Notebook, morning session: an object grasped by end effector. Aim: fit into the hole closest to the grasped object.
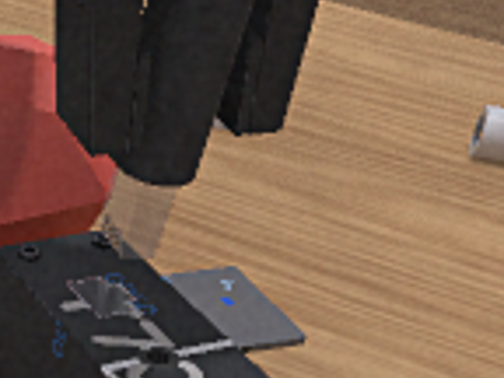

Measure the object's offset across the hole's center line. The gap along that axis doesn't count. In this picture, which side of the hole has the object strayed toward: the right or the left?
It has strayed toward the right.
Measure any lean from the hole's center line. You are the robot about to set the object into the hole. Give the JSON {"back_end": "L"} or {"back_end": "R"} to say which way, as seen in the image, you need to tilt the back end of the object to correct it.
{"back_end": "L"}
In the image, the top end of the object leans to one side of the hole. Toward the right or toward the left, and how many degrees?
Toward the right, 5°
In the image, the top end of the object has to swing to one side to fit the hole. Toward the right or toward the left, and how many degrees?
Toward the left, 5°
